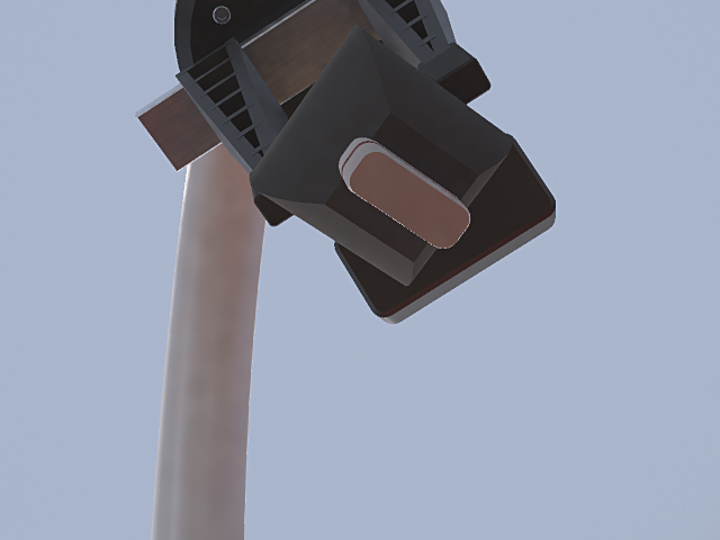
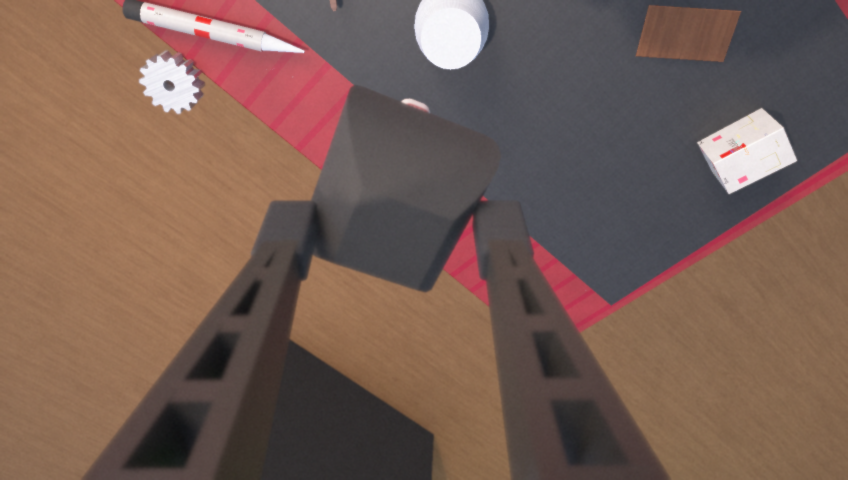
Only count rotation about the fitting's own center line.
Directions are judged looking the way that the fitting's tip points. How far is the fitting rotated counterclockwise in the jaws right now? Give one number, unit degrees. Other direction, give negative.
-22
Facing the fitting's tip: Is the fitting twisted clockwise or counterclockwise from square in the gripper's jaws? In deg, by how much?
Counterclockwise, 22°
